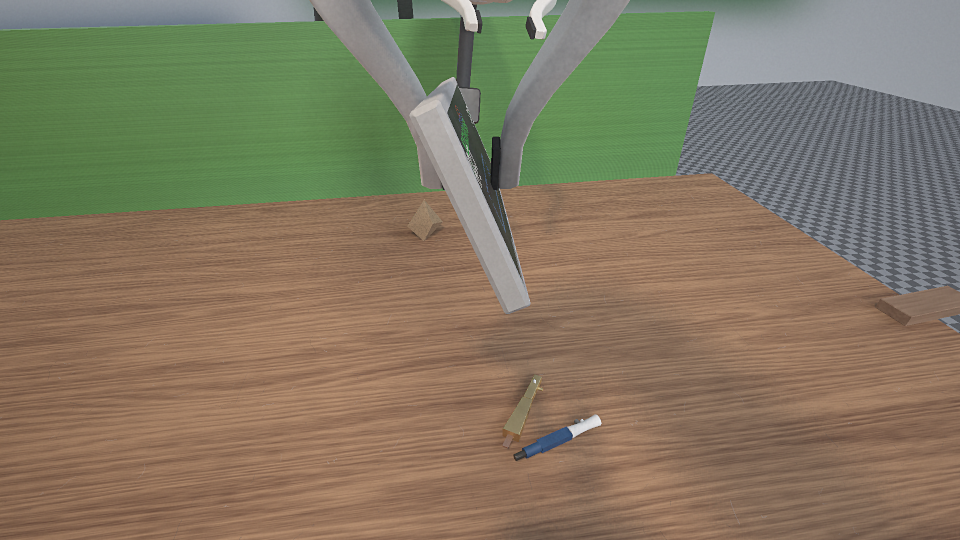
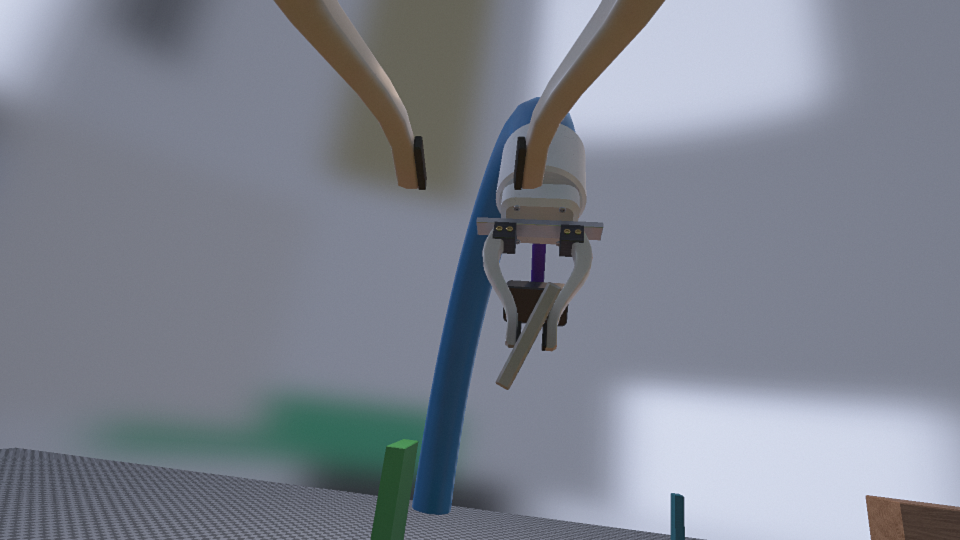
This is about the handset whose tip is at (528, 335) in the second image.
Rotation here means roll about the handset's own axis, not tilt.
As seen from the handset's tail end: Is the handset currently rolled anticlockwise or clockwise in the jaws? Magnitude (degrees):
anticlockwise, 24.1 deg
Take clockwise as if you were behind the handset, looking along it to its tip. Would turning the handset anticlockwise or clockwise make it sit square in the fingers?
clockwise
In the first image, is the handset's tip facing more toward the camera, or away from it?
away
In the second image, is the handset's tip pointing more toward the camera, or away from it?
toward
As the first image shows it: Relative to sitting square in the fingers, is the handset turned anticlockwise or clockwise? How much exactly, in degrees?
anticlockwise, 24.1 deg
